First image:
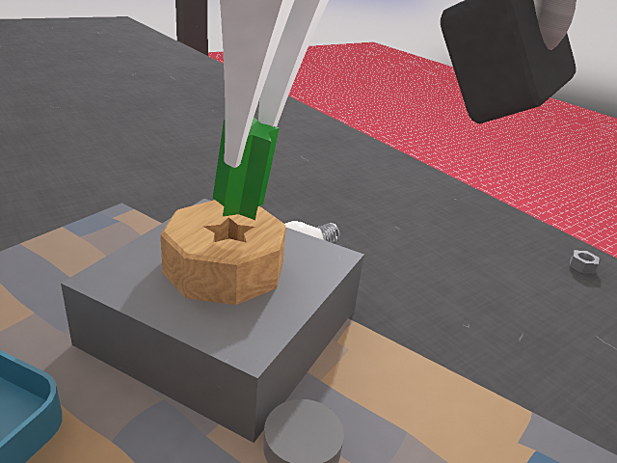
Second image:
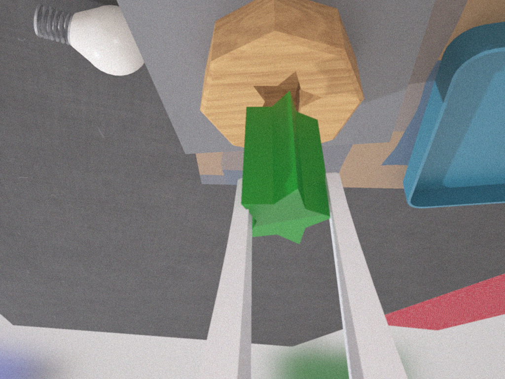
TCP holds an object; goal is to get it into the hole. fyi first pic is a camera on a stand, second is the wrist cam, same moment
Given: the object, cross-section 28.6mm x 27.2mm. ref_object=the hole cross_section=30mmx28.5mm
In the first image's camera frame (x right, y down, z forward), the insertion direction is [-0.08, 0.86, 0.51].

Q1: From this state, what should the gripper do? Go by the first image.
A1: Swing the object's rear end 7° left and 6° to the far side, pivoting on its tip. Shift the object 5 mm left. Then push it straight in.
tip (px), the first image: (238, 205)
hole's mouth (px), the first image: (229, 230)
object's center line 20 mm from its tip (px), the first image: (243, 174)
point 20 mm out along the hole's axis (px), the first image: (229, 199)
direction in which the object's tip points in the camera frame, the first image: [-0.21, 0.79, 0.57]
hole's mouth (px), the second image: (284, 100)
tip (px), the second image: (279, 122)
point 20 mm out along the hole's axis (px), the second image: (286, 135)
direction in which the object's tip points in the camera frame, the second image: [0.02, -0.76, 0.65]
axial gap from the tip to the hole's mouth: 16 mm
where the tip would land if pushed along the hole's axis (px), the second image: (278, 93)
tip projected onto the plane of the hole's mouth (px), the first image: (237, 231)

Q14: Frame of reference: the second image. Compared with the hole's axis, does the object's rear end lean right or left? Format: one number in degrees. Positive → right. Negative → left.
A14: +1

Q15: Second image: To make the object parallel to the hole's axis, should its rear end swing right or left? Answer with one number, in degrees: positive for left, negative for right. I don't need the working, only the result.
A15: +1

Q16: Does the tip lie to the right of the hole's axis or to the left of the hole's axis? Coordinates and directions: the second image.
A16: left

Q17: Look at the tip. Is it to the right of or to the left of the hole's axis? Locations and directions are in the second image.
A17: left

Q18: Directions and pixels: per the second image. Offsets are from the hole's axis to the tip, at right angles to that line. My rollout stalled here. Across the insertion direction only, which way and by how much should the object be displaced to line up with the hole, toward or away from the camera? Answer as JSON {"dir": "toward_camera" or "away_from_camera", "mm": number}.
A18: {"dir": "away_from_camera", "mm": 4}

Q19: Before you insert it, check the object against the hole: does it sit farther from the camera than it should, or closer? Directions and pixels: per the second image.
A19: Closer
